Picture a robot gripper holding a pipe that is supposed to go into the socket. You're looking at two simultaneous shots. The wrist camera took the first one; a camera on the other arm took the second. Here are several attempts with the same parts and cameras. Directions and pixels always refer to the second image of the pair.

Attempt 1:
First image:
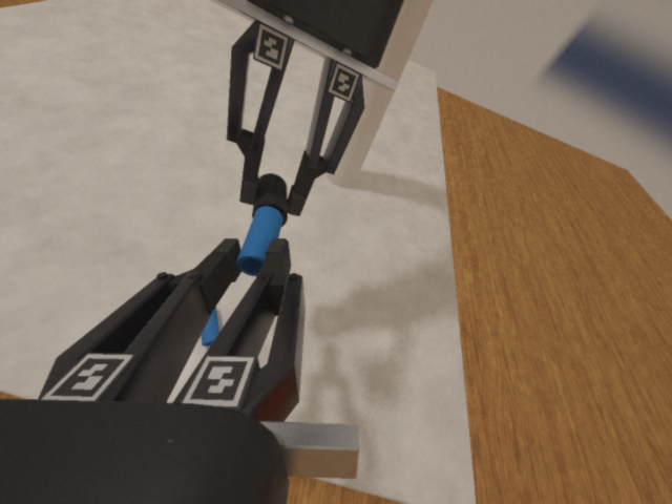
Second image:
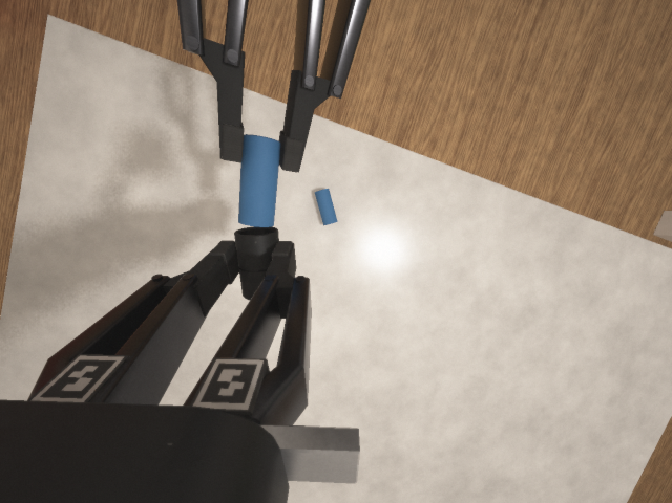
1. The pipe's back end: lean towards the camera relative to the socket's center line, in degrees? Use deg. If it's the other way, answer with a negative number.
0
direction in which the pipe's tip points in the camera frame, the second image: [-0.15, 0.95, 0.27]

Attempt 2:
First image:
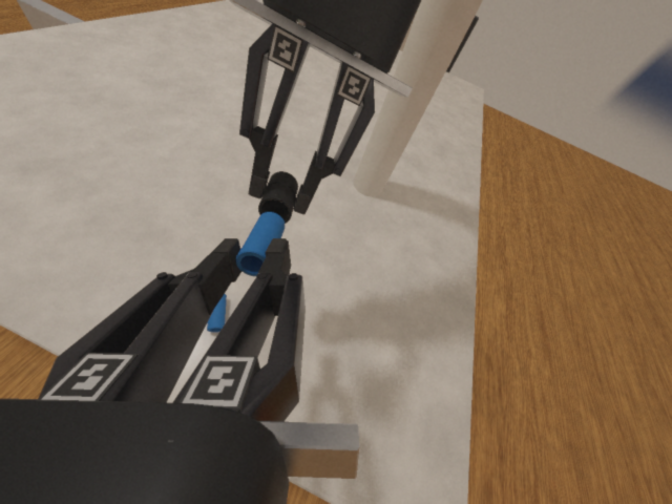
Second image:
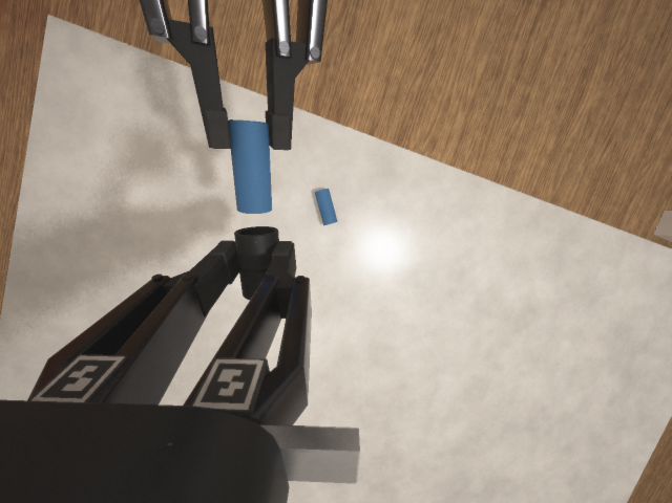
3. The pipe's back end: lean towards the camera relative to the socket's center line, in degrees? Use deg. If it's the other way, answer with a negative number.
+7
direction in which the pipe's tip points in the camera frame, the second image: [-0.06, 0.90, 0.43]
